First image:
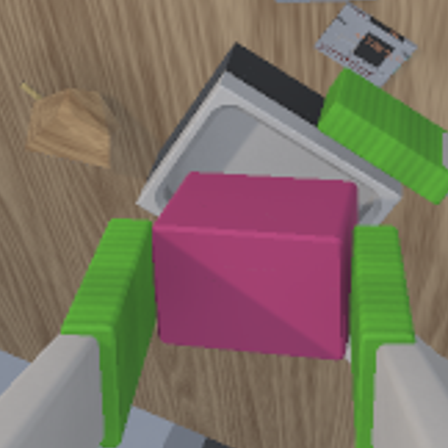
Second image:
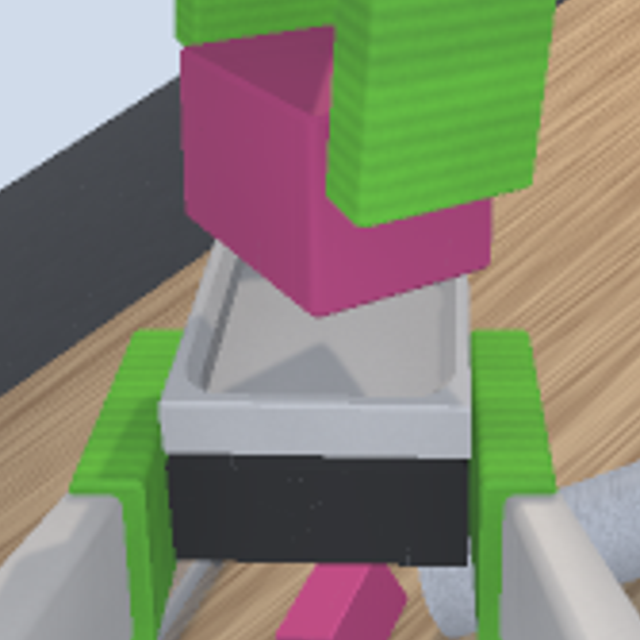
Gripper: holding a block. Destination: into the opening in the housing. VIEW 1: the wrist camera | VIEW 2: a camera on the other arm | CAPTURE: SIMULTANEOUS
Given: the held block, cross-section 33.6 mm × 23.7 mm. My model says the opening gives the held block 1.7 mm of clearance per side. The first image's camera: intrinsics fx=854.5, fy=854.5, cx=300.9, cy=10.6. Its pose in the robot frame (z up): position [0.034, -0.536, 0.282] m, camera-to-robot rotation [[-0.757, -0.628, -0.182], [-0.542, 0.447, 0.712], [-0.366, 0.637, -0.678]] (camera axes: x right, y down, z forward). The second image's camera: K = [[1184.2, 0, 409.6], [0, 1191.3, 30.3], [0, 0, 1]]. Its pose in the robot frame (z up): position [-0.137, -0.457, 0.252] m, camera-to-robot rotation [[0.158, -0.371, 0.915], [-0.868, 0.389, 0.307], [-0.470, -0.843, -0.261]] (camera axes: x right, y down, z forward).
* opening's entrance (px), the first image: [267, 201]
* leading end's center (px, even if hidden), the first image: [273, 230]
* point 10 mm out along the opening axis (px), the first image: [261, 230]
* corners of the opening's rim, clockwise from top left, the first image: [225, 105], [380, 201], [306, 290], [156, 202]
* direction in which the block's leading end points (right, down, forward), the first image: [0.18, -0.27, 0.95]
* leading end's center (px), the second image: [331, 240]
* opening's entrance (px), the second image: [333, 287]
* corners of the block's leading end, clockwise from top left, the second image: [188, 215], [342, 180], [488, 268], [315, 319]
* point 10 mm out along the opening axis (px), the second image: [330, 217]
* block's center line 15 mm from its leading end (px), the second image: [330, 119]
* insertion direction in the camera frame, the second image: [0.00, 0.93, 0.38]
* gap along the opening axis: 8.1 mm
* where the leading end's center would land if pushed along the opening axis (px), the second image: [332, 298]
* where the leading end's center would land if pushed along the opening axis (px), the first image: [277, 206]

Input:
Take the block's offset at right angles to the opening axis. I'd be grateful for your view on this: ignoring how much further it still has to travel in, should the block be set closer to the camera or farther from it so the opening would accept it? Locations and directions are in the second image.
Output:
farther

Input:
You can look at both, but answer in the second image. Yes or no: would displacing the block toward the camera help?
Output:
No

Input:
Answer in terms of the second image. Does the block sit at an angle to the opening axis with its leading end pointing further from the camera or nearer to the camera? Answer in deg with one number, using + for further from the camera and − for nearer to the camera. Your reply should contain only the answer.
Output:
-8.1

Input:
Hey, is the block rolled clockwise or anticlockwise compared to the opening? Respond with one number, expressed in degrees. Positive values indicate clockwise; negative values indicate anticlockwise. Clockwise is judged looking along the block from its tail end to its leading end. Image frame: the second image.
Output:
-35.7

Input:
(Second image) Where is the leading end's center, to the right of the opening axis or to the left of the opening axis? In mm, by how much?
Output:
0.1 mm left

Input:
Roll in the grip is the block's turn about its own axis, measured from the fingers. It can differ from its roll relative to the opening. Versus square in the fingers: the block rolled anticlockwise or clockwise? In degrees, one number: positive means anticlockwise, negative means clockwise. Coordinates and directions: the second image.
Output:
2.6

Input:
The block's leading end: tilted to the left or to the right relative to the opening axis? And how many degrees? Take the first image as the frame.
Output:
7.3° right

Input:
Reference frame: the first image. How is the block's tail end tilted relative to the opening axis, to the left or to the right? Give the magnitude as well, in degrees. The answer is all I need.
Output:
7.3° left
